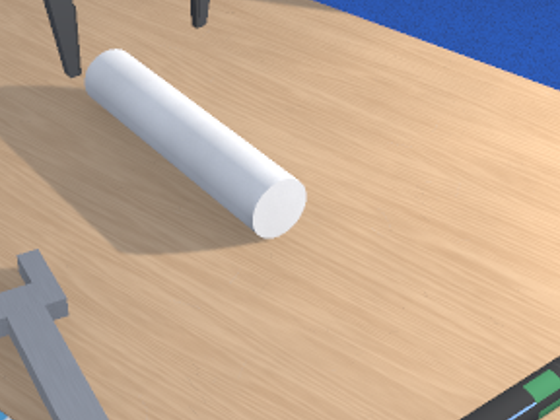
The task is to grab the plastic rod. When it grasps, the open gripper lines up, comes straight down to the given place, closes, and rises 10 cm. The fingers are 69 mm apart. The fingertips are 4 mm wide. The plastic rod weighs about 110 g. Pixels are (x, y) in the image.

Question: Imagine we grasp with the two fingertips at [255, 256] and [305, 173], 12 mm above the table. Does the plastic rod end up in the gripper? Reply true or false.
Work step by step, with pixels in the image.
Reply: Way in: clear.
The fingers overlap it by 19 mm from their tips.
They only catch its edge, so the first finger pushes it aside.
Answer: false
